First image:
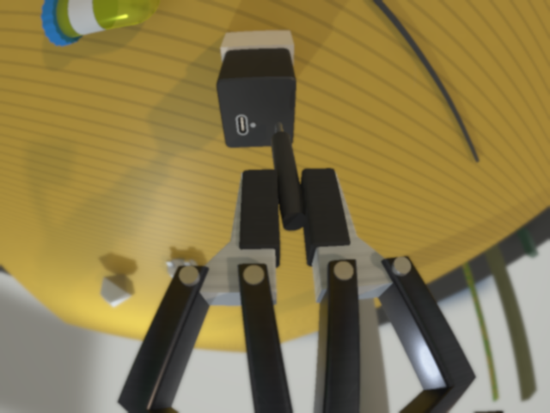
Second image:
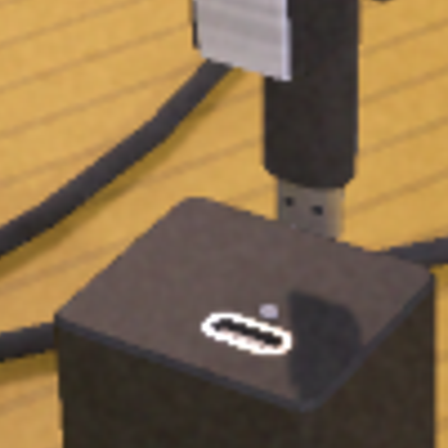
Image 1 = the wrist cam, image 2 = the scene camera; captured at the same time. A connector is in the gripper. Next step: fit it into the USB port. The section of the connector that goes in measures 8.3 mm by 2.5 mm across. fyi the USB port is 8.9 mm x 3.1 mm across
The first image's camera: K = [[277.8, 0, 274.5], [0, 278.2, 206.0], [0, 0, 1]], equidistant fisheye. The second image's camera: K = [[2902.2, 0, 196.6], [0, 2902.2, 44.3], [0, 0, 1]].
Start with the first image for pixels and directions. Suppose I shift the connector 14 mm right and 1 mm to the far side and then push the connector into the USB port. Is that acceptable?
No. That move goes the wrong way. Swing the connector's rear end 4° left, pivoting on its tip. Move the connector 14 mm left and 1 mm to the far side. Then guide it straight in.
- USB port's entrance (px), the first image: [242, 125]
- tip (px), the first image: [278, 130]
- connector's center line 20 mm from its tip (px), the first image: [284, 167]
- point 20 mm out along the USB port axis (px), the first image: [239, 159]
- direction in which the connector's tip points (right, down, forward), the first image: [-0.10, -0.80, 0.59]
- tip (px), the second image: [308, 227]
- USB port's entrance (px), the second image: [247, 334]
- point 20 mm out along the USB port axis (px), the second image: [241, 176]
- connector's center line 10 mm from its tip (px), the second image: [309, 147]
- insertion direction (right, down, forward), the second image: [0.04, 0.86, 0.50]
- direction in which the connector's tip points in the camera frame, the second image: [0.01, 0.89, 0.46]
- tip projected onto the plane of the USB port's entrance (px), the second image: [309, 265]
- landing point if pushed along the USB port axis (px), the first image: [278, 122]
